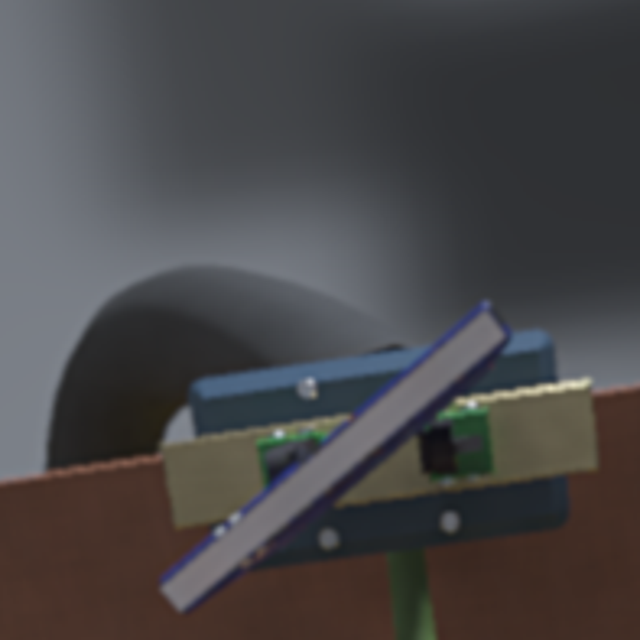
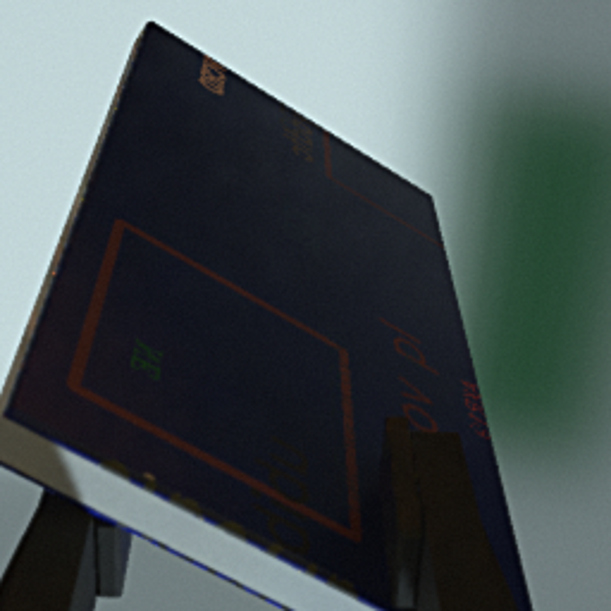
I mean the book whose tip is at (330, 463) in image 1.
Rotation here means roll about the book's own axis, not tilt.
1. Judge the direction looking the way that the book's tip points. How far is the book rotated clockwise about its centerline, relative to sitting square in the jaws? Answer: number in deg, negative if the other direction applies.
31
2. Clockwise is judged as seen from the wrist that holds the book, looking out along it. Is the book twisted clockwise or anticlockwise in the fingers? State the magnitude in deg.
31 deg clockwise
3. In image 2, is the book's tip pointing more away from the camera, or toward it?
away
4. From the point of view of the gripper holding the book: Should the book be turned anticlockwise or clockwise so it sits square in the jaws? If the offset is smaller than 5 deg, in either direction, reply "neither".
anticlockwise
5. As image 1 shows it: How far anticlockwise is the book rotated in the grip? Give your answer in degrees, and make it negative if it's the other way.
31
